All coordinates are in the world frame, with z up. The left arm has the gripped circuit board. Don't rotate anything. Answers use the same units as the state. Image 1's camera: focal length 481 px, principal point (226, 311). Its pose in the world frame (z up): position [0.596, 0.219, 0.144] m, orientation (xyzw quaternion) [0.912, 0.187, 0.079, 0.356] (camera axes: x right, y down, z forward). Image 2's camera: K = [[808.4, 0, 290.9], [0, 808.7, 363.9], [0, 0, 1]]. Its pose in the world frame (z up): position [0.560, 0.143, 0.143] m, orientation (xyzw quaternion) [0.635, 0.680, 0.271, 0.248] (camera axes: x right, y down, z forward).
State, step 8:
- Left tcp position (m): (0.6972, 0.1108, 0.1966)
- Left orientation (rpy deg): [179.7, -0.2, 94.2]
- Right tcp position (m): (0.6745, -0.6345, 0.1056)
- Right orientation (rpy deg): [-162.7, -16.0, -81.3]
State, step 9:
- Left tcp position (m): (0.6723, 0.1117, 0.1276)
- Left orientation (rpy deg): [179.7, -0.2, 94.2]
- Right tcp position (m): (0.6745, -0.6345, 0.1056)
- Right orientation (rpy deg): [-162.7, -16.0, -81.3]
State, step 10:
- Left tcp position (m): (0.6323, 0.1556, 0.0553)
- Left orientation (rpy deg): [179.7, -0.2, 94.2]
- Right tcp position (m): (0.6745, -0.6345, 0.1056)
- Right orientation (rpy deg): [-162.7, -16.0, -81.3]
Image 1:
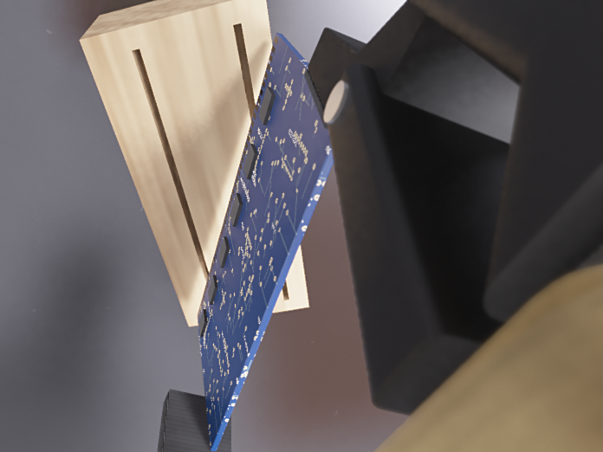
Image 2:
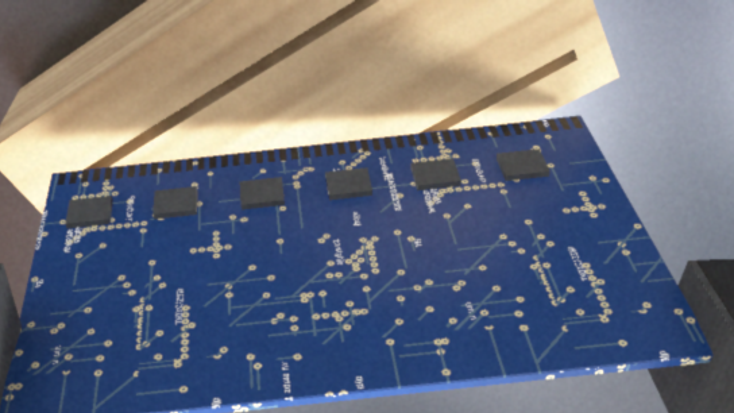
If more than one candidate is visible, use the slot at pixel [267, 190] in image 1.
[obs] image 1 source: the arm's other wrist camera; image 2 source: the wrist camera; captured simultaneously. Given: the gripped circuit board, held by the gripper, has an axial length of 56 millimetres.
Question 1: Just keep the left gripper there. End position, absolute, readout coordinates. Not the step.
(0.6323, 0.1556, 0.0553)
